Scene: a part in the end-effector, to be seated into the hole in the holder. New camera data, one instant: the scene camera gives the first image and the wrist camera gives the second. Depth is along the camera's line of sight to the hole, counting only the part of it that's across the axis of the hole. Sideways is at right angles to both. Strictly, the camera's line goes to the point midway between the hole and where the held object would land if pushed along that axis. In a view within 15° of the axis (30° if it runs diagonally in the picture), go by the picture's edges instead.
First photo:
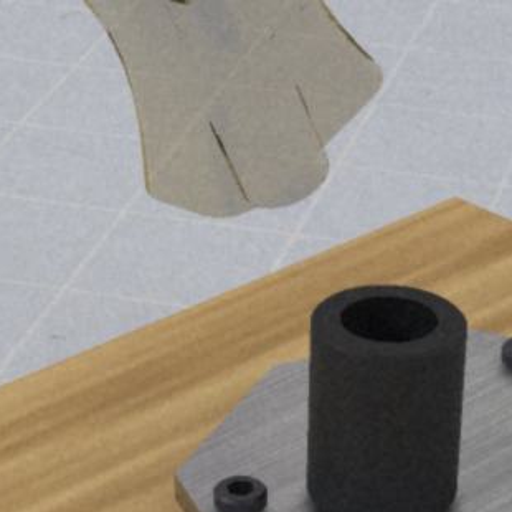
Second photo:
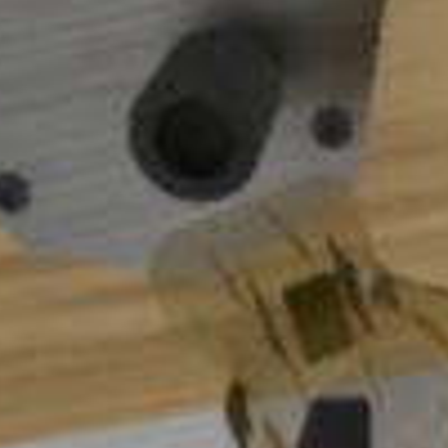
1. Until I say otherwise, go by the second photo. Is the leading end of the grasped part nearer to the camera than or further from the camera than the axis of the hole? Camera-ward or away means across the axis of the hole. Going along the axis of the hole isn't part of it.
Further
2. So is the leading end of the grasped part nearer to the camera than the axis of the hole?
No
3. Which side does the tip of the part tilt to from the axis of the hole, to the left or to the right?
Left
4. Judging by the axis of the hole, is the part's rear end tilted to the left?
No
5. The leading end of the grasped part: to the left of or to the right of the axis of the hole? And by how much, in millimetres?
12 mm right
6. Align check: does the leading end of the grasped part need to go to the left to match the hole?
Yes
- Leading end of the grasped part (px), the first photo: (286, 178)
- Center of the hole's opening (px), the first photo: (389, 319)
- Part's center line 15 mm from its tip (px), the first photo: (240, 75)
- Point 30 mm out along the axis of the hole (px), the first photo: (399, 78)
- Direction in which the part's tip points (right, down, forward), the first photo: [0.30, 0.69, 0.66]
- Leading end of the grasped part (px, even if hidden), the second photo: (250, 246)
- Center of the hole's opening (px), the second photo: (194, 140)
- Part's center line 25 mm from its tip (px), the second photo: (311, 328)
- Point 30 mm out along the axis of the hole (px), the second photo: (149, 226)
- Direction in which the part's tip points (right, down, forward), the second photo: [-0.41, -0.50, 0.77]
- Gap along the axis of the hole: 17 mm
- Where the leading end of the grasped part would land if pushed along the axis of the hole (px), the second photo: (267, 197)
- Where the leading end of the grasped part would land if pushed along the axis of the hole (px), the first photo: (284, 309)
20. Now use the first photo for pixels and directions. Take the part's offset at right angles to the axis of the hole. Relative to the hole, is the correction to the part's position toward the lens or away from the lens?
Toward the lens
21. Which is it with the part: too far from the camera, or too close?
Too far from the camera, 2 mm.
